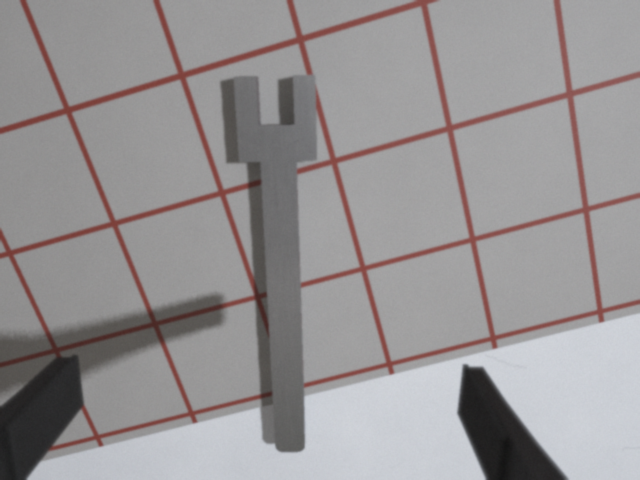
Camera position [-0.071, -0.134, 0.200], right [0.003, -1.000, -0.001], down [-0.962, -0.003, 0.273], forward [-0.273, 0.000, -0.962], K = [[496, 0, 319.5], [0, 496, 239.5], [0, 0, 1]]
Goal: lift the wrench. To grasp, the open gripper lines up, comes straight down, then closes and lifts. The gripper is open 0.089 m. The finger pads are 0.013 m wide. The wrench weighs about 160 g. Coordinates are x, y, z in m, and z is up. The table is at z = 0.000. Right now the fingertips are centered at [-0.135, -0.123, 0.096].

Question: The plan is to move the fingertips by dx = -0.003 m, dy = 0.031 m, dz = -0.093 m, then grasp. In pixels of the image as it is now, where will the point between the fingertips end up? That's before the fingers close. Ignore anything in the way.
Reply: [219, 267]

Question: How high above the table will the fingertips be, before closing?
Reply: 0.003 m

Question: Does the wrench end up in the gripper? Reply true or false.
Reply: true

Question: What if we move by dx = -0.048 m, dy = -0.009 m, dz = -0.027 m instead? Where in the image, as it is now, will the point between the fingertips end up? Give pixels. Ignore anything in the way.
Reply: [313, 471]

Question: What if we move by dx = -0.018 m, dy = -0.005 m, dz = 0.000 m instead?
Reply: [291, 449]

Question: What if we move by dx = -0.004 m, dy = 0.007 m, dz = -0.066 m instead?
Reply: [269, 294]

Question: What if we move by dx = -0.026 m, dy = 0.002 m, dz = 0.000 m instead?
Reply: [266, 474]
